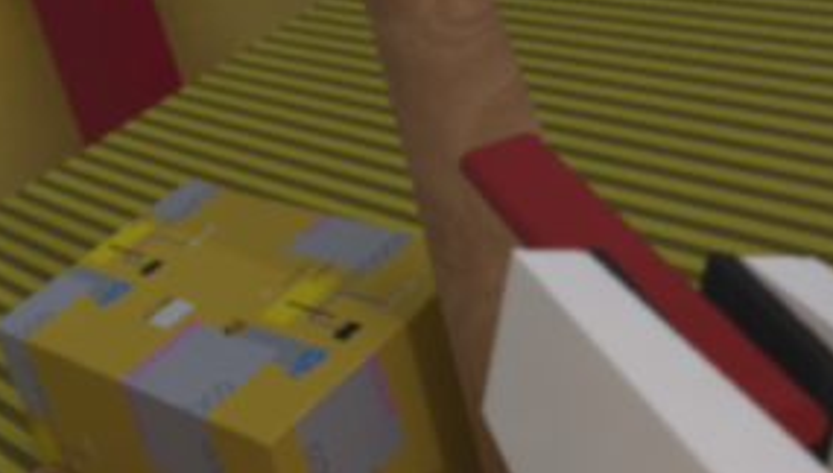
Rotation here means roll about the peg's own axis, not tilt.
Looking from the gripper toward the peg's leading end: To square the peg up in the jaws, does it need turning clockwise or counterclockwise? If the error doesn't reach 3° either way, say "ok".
clockwise
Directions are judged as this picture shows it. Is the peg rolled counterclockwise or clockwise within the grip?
counterclockwise
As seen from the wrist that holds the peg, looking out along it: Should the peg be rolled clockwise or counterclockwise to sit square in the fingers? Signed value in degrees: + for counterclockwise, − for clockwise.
-23
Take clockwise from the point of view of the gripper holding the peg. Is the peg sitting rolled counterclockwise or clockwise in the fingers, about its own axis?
counterclockwise
